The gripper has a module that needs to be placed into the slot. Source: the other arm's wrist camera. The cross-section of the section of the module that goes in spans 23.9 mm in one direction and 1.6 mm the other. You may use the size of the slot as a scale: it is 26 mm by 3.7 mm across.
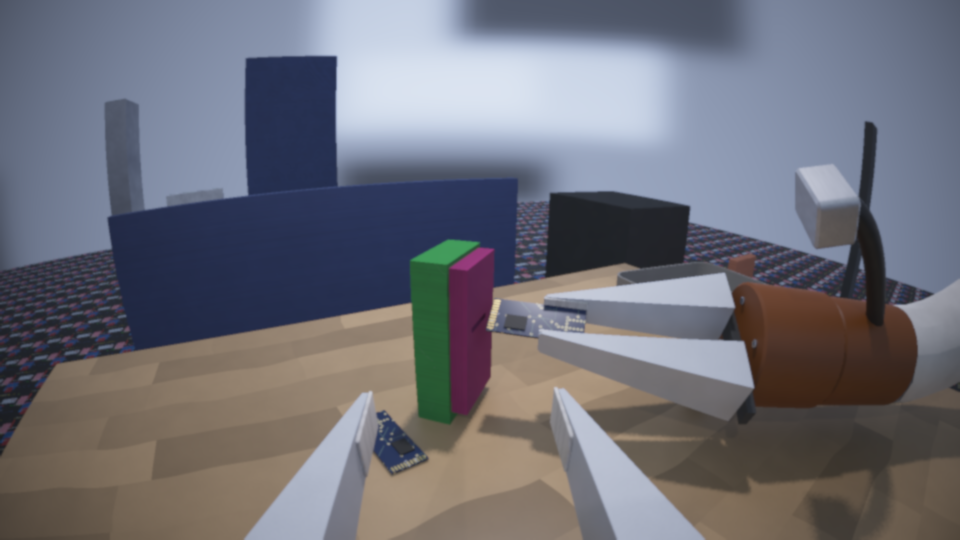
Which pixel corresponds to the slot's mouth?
(478, 322)
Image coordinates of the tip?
(490, 314)
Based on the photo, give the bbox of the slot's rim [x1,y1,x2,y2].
[471, 312, 485, 333]
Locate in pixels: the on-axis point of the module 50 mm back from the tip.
(573, 325)
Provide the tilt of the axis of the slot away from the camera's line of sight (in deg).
73°
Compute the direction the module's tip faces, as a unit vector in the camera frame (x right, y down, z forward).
[-0.97, -0.12, 0.20]
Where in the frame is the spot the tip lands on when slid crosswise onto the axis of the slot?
(489, 324)
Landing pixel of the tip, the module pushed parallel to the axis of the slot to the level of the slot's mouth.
(480, 312)
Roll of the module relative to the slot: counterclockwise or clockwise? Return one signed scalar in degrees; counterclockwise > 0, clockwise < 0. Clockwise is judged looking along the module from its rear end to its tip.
32
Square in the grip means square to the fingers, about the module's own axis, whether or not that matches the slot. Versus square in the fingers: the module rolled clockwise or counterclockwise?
Counterclockwise
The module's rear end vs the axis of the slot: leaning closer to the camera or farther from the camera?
Farther
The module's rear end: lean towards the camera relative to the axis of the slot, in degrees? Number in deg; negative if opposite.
-5
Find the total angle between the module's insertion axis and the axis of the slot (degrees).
5°
